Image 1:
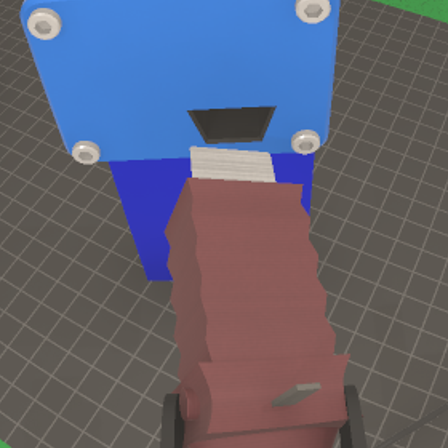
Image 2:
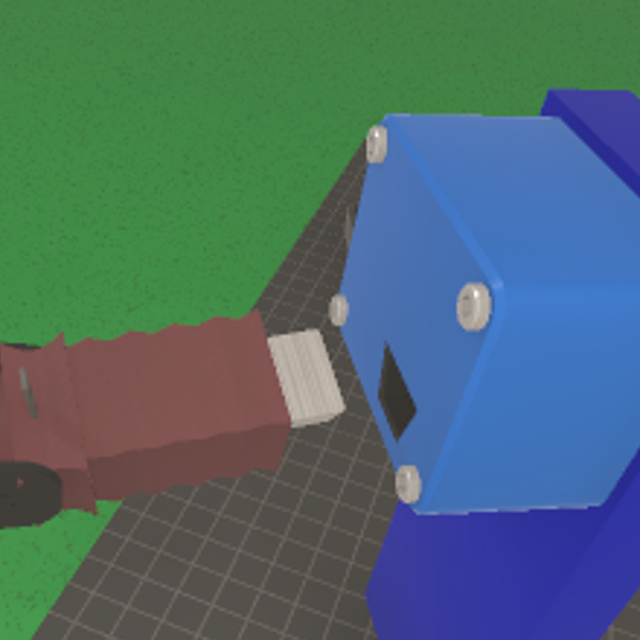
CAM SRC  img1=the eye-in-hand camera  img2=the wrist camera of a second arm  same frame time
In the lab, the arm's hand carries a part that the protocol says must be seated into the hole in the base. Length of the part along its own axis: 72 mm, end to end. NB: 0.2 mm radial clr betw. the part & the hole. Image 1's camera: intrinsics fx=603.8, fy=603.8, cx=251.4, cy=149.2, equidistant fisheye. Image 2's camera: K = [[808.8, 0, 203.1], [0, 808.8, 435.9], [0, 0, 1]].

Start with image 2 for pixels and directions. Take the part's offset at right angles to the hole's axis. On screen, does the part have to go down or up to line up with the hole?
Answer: Down
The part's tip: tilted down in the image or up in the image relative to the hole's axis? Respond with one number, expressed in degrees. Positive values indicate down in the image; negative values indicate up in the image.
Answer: -9
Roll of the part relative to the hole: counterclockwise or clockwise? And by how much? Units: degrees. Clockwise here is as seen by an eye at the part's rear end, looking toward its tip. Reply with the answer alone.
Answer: 20° clockwise
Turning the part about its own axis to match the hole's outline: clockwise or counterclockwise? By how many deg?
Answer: 20° counterclockwise
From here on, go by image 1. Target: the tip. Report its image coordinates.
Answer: (223, 161)
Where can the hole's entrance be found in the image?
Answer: (232, 125)
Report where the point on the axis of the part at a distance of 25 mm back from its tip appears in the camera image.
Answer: (240, 271)
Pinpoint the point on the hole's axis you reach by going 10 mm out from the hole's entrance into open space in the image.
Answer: (233, 159)
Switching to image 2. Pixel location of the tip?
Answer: (328, 381)
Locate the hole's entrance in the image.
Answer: (393, 397)
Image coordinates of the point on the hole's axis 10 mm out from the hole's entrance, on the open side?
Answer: (341, 398)
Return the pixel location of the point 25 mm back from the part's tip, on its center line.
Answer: (194, 405)
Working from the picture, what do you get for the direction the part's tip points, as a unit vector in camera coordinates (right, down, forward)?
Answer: [0.97, -0.18, 0.13]
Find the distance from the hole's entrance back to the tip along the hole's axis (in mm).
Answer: 12.6
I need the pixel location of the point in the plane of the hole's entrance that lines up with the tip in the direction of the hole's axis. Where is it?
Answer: (394, 379)
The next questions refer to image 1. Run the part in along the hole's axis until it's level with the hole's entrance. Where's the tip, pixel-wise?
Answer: (223, 118)
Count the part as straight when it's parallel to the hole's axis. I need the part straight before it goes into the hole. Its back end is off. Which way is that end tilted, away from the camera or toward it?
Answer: Away from the camera.
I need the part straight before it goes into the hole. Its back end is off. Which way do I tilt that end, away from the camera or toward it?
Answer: Toward the camera.
